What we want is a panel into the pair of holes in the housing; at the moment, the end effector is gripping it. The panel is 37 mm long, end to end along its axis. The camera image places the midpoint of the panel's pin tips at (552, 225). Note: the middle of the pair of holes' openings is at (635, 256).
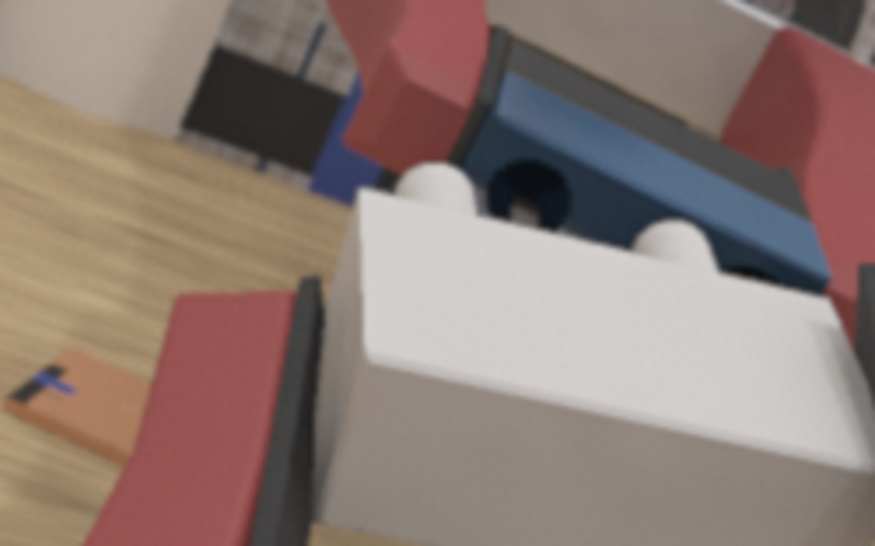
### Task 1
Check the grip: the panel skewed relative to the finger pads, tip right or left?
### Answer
Left
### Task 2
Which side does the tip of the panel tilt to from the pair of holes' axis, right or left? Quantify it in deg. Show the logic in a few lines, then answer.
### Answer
Tip at (552, 225)
30 mm back along its center line: (599, 435)
If it were straight, that would be at (542, 360)
The difference has a component of 57.0 px right
At about 16.63 px/mm, that's 57.0 / 16.63 = 3.4 mm
Its rear end leans asin(3.4 / 30) = 7° that way, so its tip points left
Answer: Left, 7 deg
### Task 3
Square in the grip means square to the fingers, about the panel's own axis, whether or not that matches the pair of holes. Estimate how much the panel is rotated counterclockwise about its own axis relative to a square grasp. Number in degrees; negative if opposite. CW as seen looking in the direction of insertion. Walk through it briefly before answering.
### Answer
Across its tip, its midline runs from (396, 188) to (704, 261)
Square in the fingers, that would run from (391, 236) to (712, 214)
So it's rolled about 19° clockwise
Answer: -19
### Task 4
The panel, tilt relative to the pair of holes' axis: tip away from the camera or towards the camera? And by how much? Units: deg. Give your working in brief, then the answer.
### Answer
If it were straight, the panel would be seen about 16° from end-on
It's seen about 26° from end-on
Its rear end leans 26 - 16 = 10° away from the camera, so its tip points towards the camera
Answer: Towards, 10 deg
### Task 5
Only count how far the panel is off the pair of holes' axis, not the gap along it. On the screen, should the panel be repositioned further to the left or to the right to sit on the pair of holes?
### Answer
It should be repositioned further to the right.
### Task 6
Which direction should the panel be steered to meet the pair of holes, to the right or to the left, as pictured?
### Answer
It should be steered to the right.
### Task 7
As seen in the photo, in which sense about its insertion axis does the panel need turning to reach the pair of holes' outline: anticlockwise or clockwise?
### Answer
clockwise
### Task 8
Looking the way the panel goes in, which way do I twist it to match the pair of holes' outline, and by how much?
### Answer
Clockwise, 10°
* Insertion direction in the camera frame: [0.03, -0.31, 0.95]
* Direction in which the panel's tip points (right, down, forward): [-0.08, -0.46, 0.88]
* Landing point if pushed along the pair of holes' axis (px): (553, 213)
